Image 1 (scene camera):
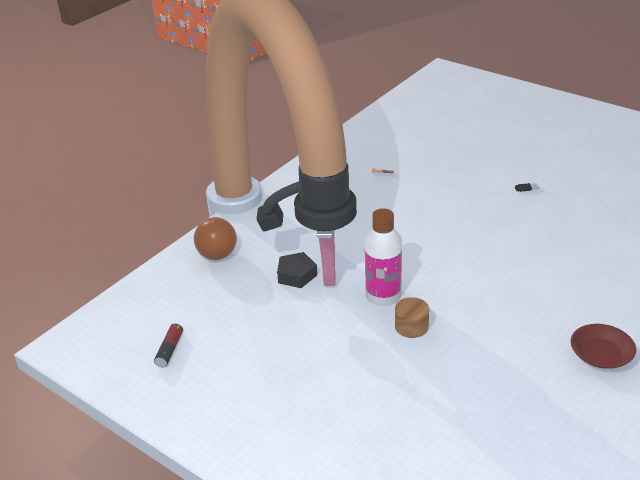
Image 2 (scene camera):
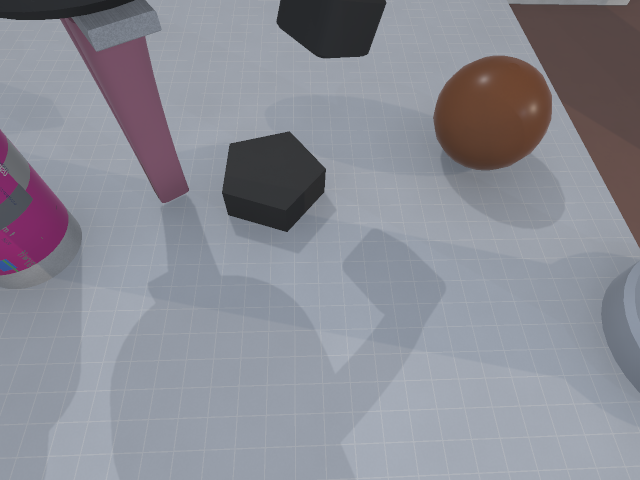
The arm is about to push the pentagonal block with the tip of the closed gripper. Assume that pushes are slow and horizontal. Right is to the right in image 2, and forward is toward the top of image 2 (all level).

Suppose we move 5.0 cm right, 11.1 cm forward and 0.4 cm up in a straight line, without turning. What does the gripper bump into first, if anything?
Nothing
